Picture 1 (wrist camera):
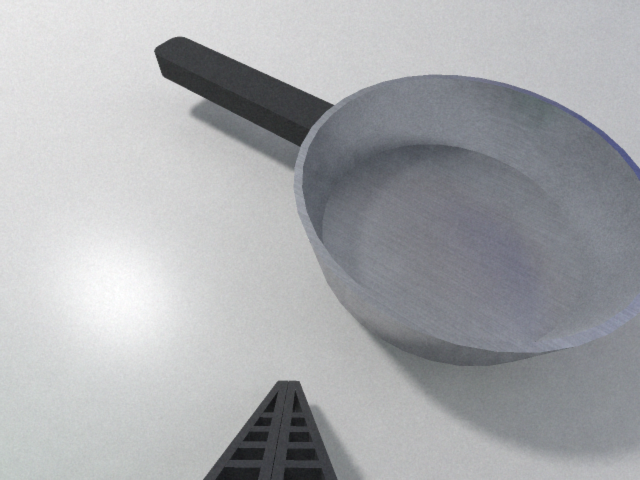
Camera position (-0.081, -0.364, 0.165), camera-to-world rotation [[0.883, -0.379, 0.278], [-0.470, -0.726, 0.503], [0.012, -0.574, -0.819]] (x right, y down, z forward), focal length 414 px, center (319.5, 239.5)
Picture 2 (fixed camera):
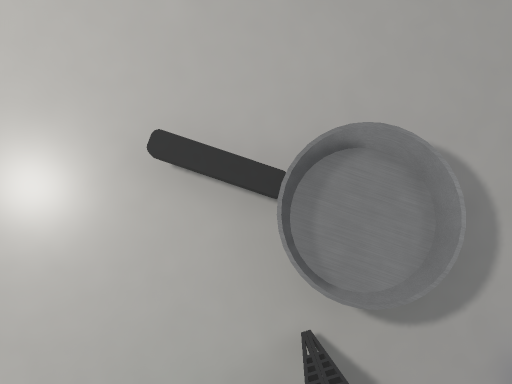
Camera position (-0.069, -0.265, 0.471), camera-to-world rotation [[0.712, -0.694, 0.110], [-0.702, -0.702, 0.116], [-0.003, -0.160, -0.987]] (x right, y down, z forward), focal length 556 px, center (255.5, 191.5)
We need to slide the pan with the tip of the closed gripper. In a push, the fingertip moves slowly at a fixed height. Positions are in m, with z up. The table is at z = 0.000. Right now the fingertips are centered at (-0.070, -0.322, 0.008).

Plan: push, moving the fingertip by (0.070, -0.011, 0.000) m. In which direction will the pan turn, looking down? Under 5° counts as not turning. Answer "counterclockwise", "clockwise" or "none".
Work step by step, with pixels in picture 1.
The push goes from (288, 388) to (456, 329).
In picture 1, it goes mostly right.
The center of mass is at (437, 210). Projected to the push's height, it's at (434, 217).
The push's line passes below the center of mass.
Pushing right, below the center of mass, turns it counterclockwise.
Answer: counterclockwise

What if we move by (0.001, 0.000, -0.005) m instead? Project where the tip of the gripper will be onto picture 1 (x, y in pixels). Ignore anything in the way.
(291, 391)
